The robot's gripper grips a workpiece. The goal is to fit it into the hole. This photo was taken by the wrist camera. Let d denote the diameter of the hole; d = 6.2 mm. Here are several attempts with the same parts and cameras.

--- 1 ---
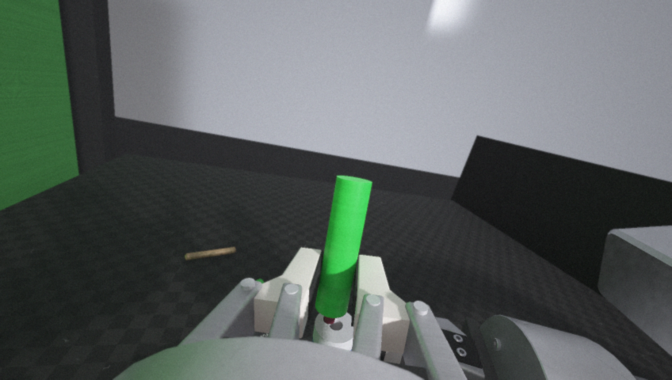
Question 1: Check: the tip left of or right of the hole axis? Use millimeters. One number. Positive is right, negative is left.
-3.5

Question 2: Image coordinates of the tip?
(328, 320)

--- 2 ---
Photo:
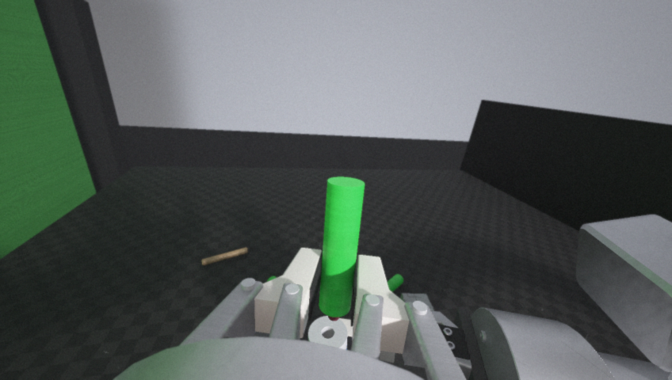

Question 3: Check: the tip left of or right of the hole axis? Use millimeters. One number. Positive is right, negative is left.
2.8

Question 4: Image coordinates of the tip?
(333, 316)

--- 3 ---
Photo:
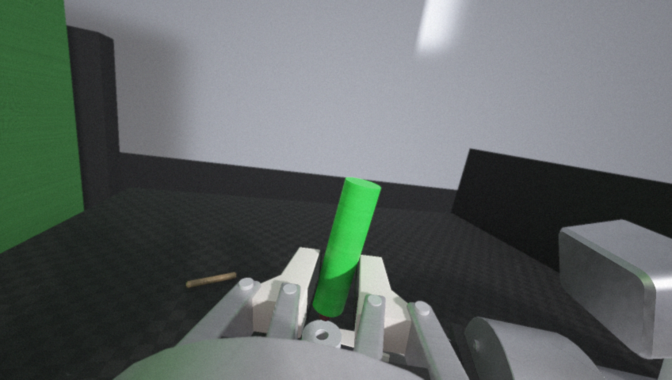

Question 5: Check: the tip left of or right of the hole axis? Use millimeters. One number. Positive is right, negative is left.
0.5

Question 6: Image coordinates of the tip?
(324, 317)

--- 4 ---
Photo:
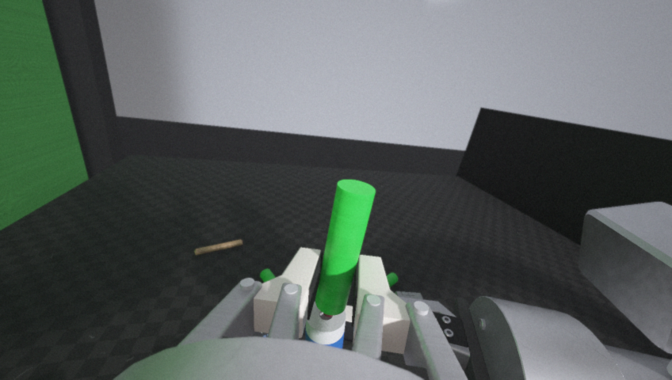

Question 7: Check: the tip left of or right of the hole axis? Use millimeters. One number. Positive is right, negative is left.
1.1

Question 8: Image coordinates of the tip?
(328, 312)

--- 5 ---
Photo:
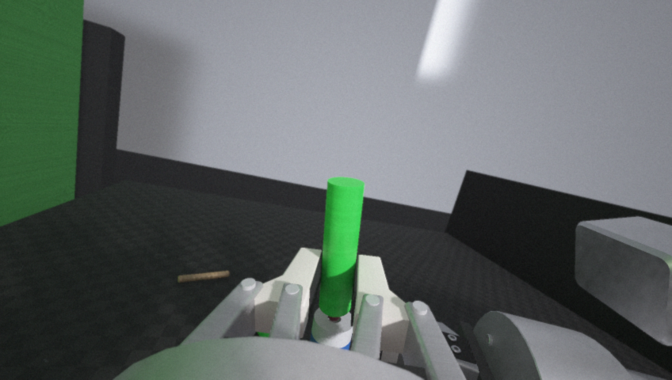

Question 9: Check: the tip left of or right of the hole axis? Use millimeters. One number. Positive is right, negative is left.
-0.3

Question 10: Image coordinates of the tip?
(333, 316)
